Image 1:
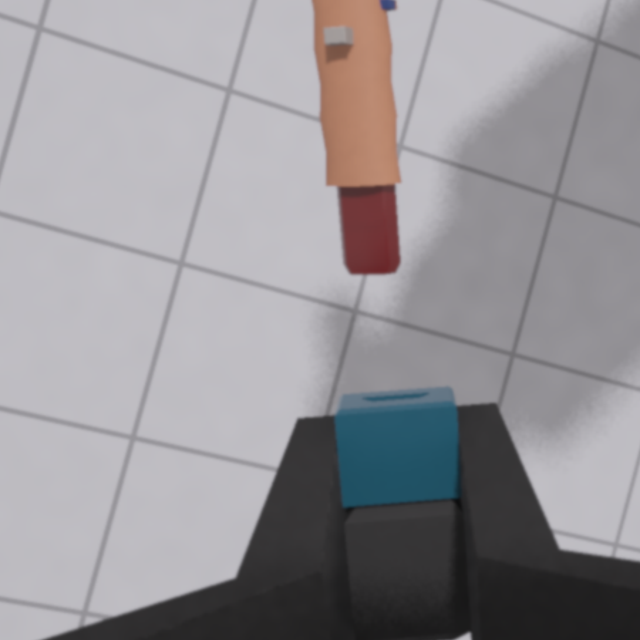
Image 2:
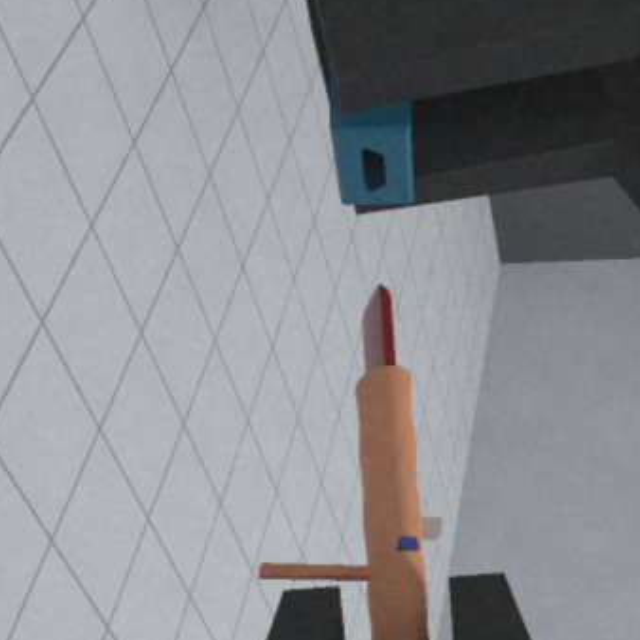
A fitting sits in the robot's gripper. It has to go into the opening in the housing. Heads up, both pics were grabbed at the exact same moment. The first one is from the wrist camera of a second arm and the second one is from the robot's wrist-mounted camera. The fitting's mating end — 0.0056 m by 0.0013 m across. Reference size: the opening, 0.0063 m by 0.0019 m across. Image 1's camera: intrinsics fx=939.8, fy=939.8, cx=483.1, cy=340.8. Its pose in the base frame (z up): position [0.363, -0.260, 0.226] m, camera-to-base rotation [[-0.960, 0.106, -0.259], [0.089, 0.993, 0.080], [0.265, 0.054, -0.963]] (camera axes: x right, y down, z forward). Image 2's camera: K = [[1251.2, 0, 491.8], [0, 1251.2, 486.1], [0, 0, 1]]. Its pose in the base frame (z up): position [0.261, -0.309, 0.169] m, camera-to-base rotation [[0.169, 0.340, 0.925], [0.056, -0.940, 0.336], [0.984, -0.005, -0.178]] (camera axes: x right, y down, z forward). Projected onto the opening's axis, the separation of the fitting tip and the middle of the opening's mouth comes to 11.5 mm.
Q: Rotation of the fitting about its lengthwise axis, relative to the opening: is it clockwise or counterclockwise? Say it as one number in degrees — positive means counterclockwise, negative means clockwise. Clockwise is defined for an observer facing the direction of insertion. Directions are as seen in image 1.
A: -19
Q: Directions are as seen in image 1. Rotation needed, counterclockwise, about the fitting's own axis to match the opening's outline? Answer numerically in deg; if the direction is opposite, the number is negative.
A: +19
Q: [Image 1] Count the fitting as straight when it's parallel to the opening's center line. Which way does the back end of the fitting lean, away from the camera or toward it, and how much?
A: Toward the camera, 2 degrees.
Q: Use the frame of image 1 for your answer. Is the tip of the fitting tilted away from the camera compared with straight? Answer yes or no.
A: yes
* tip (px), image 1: (370, 274)
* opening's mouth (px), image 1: (395, 397)
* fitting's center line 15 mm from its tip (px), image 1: (357, 102)
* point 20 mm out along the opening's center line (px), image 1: (378, 178)
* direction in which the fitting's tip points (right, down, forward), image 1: [0.05, 0.97, 0.22]
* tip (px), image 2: (377, 297)
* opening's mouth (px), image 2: (373, 170)
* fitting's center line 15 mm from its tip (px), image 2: (388, 464)
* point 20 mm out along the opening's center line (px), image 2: (379, 382)
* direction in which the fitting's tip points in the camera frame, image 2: [-0.09, -0.93, 0.36]
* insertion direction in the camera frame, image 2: [-0.06, -0.93, 0.35]
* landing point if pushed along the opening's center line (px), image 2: (373, 180)
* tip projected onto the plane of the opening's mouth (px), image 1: (380, 398)
